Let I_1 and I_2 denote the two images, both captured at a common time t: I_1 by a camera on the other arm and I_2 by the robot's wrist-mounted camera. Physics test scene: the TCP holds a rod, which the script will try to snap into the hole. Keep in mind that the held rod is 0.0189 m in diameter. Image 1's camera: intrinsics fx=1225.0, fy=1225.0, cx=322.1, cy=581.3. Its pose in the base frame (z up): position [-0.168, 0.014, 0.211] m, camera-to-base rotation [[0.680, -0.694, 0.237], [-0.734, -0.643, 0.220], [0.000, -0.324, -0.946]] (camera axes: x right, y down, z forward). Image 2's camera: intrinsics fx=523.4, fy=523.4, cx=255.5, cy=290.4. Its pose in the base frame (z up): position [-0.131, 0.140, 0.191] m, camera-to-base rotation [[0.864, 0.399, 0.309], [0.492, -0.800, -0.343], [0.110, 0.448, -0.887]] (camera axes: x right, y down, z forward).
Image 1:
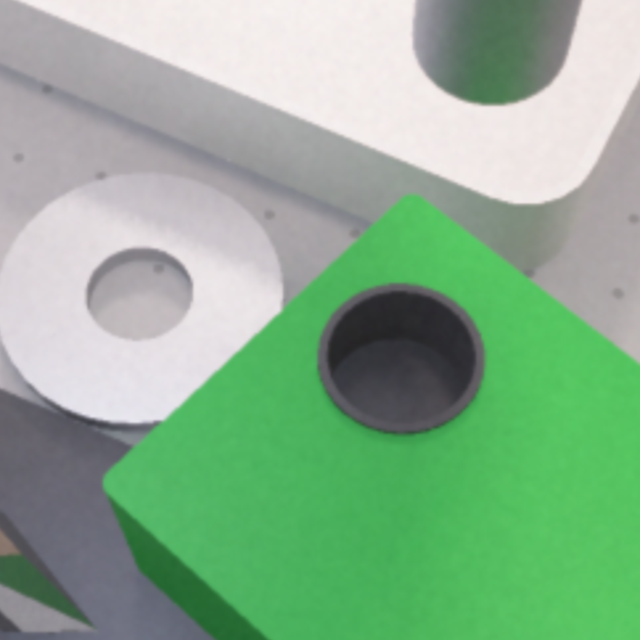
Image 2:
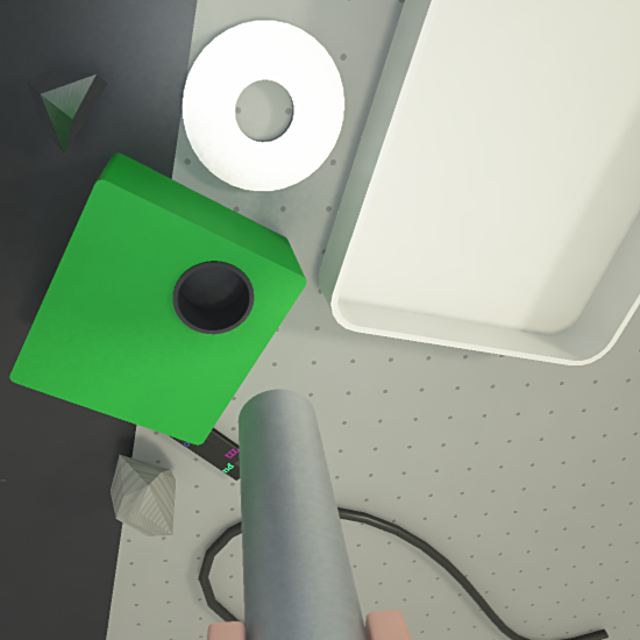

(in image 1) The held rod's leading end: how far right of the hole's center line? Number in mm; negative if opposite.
+5.7

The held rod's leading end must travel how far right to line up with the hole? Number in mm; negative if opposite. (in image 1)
-5.7

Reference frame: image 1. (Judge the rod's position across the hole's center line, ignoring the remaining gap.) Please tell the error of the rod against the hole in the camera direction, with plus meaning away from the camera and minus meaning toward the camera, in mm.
+12.6 mm

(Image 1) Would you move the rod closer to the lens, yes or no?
Yes

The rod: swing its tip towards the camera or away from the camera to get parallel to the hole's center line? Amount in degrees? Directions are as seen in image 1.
3 deg towards
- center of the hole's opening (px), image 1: (401, 355)
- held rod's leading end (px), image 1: (490, 38)
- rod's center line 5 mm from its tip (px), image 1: (495, 8)
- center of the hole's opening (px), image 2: (213, 299)
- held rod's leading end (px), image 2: (277, 420)
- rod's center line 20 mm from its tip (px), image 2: (285, 485)
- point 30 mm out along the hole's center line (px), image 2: (218, 349)
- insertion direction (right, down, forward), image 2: [-0.11, -0.45, 0.89]
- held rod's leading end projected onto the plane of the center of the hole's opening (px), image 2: (252, 309)
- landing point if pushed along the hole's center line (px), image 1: (446, 292)

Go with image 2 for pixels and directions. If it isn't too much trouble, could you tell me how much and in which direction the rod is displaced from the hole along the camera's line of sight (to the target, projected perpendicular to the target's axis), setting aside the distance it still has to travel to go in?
6.2 mm away from the camera
